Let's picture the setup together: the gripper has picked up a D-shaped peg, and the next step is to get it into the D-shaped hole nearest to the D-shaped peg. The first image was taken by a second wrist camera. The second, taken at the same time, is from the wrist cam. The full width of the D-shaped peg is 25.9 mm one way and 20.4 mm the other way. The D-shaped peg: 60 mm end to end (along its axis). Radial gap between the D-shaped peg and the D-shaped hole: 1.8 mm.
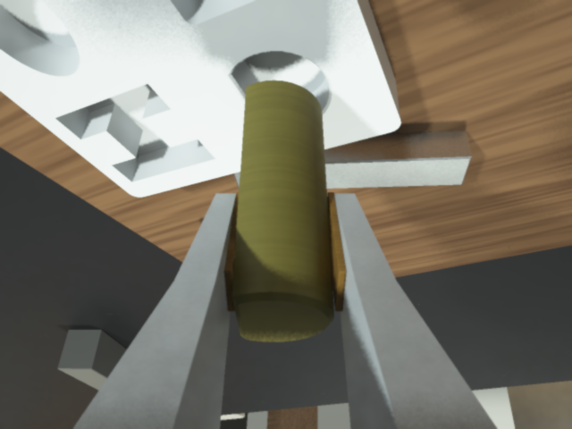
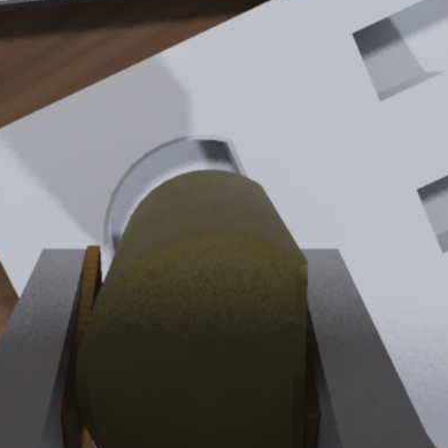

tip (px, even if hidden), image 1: [275, 113]
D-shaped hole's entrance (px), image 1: [278, 94]
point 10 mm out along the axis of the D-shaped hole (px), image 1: [276, 120]
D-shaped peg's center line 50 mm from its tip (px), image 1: [272, 278]
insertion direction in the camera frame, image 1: [0.04, -0.84, 0.54]
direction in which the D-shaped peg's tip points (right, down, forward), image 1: [0.00, -0.83, 0.55]
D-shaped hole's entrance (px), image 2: [203, 236]
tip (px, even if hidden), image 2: [209, 257]
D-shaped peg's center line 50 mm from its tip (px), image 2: [218, 351]
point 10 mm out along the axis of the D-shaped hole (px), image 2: [207, 246]
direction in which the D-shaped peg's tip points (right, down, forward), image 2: [0.00, -0.22, 0.98]
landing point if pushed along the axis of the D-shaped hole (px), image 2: [206, 247]
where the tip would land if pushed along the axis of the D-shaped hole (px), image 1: [276, 90]
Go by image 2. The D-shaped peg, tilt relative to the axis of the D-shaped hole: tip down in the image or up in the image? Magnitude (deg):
up, 1 deg
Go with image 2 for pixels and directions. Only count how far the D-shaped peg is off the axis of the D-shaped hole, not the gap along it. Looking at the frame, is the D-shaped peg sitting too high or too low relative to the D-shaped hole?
Too low
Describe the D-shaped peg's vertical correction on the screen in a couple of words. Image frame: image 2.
Move it up
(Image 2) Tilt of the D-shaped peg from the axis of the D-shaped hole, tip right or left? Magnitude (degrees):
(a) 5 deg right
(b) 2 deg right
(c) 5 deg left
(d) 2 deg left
b
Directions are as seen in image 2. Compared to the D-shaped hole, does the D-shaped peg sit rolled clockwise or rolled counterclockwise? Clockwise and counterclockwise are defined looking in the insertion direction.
clockwise
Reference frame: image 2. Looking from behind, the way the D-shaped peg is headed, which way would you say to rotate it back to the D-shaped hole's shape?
Counterclockwise.
